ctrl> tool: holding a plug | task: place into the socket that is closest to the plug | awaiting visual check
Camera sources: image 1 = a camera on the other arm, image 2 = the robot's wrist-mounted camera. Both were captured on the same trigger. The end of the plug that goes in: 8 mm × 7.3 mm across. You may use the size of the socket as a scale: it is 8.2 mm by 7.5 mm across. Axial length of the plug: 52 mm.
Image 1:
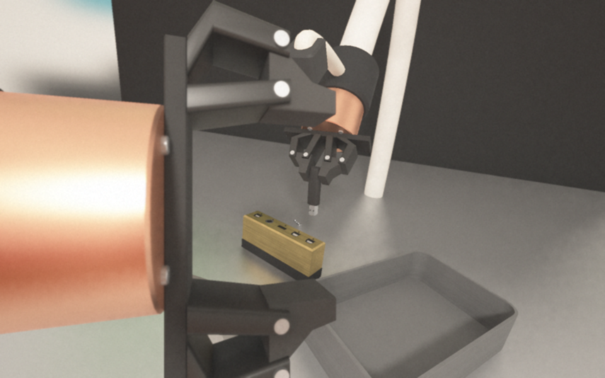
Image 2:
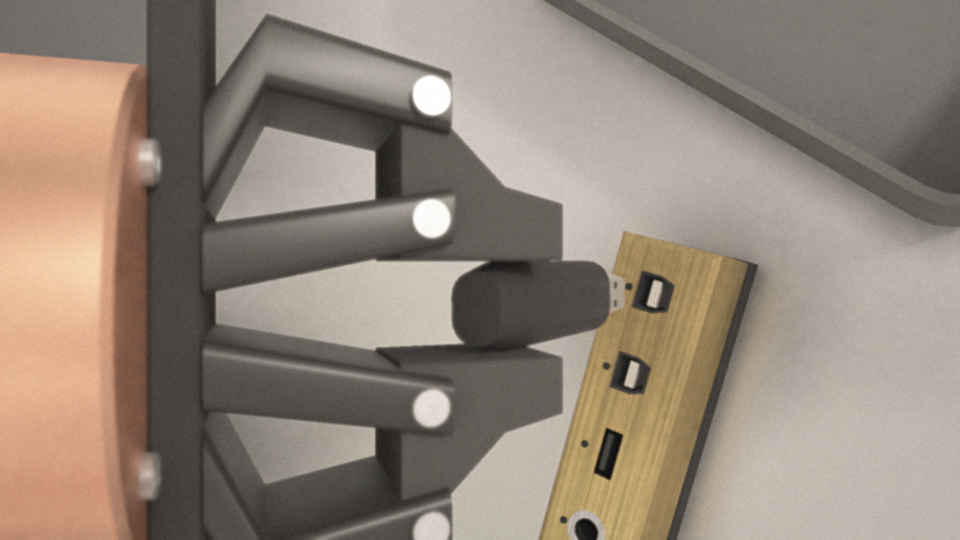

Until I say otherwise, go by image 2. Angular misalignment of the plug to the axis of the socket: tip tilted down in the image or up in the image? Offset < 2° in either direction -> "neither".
Up
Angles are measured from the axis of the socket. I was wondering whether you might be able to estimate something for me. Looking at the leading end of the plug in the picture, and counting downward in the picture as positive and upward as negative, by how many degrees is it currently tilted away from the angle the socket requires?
-4°
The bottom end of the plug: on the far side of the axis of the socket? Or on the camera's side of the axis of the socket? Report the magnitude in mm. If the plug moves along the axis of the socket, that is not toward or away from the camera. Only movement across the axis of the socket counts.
1 mm to the camera's side
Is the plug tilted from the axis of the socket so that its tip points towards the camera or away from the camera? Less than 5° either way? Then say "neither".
neither
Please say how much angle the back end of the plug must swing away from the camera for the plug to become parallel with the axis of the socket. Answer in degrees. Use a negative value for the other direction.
1
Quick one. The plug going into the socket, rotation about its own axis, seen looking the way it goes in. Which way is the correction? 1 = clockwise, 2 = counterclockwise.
1
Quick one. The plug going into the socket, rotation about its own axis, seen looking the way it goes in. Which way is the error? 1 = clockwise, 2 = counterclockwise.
2
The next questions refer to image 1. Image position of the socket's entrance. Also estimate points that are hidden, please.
[309, 241]
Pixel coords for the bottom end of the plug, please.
[312, 214]
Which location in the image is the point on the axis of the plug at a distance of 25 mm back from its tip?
[314, 192]
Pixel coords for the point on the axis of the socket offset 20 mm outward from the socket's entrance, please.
[311, 225]
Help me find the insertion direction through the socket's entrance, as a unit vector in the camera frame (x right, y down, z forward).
[-0.11, 0.94, 0.34]
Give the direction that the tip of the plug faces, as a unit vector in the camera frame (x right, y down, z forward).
[-0.05, 0.94, 0.33]
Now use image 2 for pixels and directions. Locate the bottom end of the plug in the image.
[607, 292]
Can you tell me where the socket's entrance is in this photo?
[653, 293]
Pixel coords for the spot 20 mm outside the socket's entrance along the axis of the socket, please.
[626, 292]
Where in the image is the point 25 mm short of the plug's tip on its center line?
[557, 298]
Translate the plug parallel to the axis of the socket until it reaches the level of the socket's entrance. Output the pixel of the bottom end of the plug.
[657, 295]
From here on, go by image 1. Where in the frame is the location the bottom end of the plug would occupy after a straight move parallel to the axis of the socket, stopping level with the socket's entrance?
[309, 241]
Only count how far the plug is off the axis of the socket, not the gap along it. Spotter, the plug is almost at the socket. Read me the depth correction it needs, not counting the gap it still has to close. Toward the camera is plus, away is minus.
-1 mm
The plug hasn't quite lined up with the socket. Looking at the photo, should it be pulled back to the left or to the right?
It should be pulled back to the right.
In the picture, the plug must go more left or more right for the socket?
More right
